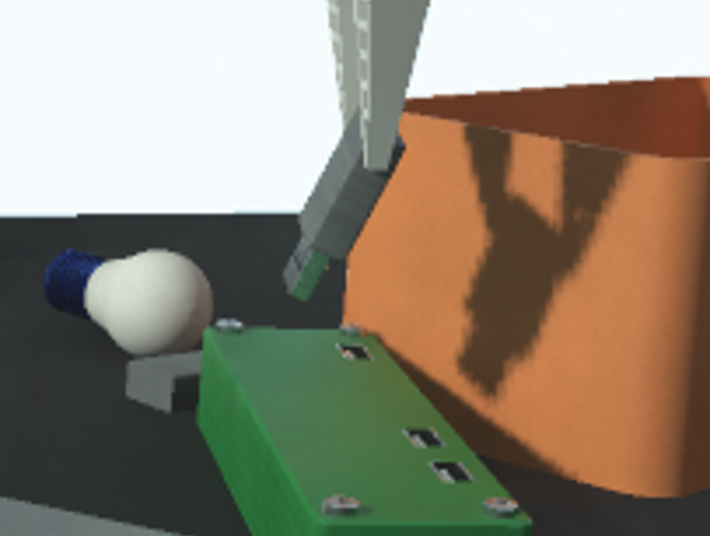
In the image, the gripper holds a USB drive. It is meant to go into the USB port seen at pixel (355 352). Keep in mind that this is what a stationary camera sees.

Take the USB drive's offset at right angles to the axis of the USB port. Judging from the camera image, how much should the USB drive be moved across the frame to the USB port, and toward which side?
14.4 mm toward the right
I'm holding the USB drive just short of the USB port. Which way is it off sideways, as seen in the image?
Left.
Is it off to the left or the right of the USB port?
left
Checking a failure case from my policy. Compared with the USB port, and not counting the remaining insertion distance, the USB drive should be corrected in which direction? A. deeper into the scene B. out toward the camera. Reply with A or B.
A
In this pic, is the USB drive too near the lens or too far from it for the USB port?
Too near
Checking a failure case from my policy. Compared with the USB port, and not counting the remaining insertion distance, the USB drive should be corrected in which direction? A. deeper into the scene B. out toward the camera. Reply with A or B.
A
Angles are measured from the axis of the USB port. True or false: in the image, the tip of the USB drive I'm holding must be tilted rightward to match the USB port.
True
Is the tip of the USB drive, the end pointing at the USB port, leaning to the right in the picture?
No
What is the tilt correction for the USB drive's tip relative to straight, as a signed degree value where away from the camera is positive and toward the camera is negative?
-7°
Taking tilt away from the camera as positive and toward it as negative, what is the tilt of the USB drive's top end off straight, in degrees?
-7°
